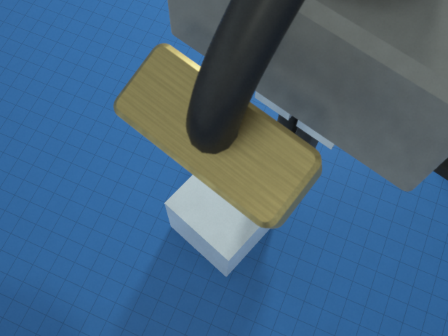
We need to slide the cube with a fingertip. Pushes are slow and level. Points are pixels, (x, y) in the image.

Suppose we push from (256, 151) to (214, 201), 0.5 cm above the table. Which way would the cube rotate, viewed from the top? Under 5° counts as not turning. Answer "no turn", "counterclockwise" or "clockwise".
counterclockwise
